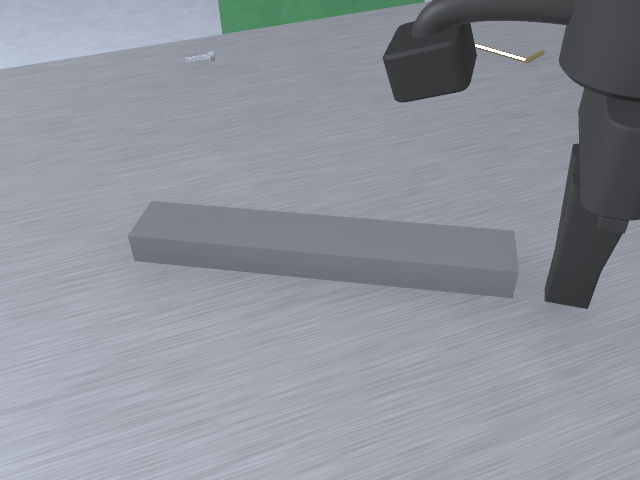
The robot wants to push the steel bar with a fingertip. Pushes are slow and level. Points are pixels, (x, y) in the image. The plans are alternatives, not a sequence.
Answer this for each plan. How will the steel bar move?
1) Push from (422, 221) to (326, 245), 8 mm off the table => It slides, and turns clockwise by about 5° (seen from above).
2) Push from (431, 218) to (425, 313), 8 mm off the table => It slides, and turns clockwise by about 30° (seen from above).
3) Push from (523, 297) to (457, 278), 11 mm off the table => It slides along with almost no turn.
